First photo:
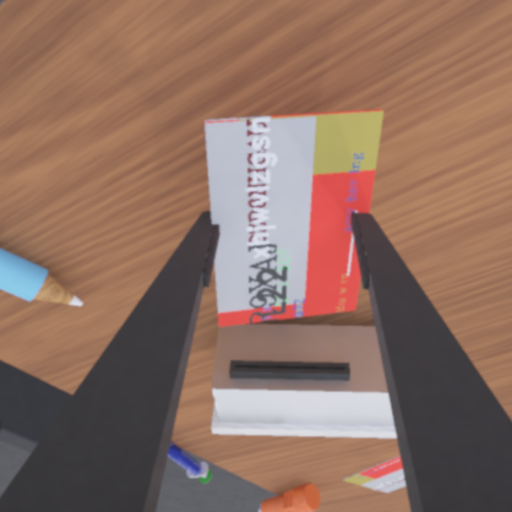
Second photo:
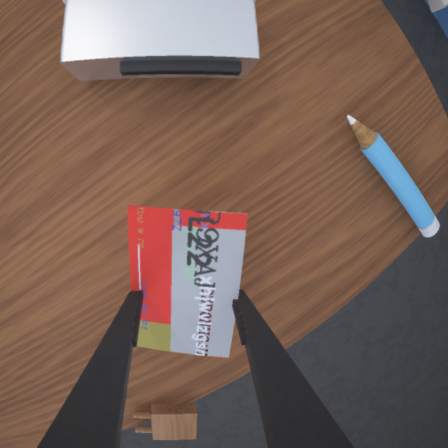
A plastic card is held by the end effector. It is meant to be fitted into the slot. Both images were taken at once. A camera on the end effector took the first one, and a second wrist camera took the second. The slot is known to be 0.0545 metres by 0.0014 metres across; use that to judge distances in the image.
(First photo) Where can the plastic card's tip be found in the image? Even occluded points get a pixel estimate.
(288, 317)

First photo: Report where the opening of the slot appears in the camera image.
(289, 367)

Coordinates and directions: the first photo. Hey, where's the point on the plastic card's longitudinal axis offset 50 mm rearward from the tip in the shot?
(292, 213)

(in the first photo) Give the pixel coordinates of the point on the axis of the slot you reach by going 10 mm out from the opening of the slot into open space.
(290, 357)

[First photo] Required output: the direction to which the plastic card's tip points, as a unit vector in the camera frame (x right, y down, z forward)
[-0.02, 0.83, 0.56]

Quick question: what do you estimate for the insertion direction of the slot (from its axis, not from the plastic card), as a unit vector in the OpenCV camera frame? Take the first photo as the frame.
[0.00, 0.73, 0.69]

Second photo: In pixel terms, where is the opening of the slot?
(181, 72)

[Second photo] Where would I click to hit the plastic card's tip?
(185, 209)

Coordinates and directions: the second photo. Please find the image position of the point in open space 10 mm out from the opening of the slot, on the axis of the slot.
(181, 91)

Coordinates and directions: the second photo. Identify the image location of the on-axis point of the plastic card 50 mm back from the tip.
(182, 303)

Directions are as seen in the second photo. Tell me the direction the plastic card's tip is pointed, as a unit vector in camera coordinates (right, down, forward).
[0.01, -0.97, -0.22]

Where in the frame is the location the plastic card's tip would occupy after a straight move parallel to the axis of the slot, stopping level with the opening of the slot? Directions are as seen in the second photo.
(184, 63)

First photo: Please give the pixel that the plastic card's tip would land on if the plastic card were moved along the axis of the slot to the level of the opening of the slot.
(287, 395)

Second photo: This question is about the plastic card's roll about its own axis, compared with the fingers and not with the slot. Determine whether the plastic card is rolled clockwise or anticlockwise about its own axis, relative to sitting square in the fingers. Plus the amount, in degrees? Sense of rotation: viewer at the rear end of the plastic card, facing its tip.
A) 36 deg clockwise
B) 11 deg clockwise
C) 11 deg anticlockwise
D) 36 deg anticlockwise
C

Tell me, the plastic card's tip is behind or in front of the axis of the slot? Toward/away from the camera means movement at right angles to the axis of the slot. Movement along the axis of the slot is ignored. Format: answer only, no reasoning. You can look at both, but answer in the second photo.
In front

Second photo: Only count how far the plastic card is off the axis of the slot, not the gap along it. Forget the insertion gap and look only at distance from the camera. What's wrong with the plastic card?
Too close to the camera.

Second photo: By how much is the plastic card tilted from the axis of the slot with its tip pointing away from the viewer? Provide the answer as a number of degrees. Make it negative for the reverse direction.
-10

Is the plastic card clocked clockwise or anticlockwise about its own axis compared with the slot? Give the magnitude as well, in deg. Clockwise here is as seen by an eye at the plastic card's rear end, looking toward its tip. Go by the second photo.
Anticlockwise, 11 deg

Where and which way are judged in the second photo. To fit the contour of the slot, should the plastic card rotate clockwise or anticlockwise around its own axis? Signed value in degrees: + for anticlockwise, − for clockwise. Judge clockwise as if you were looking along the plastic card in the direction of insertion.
-11

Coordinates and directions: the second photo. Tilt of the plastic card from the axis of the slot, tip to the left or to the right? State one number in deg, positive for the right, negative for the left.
1

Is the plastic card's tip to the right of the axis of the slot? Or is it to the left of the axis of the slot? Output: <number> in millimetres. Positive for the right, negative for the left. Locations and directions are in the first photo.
-1

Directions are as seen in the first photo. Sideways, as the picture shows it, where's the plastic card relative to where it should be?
Too far left
